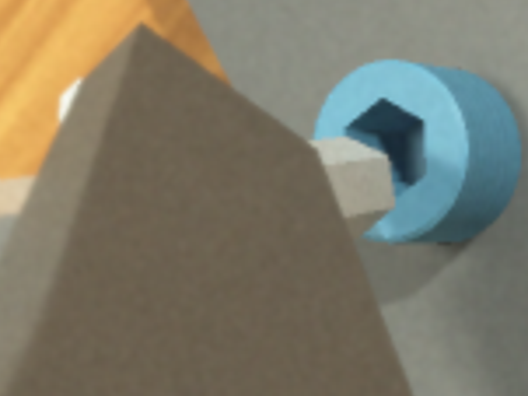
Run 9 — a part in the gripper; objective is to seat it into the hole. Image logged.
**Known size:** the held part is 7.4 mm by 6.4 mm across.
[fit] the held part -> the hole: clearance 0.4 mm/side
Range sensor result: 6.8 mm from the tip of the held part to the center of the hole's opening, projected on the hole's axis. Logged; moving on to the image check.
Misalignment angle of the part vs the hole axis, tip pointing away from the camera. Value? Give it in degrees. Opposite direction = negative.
+5
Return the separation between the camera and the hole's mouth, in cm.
14.0 cm
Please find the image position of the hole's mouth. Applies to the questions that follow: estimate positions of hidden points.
(384, 150)
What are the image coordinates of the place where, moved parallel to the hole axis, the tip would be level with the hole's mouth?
(404, 187)
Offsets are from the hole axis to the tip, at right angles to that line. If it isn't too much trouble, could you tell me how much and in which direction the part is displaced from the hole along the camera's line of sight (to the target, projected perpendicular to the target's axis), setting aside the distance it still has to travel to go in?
1.9 mm toward the camera
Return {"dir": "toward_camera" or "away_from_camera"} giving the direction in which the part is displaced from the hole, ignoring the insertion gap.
{"dir": "toward_camera"}
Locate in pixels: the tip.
(356, 185)
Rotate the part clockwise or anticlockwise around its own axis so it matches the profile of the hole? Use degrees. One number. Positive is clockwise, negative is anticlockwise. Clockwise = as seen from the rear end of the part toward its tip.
+4
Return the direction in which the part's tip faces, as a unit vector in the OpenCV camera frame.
[0.54, 0.00, 0.84]
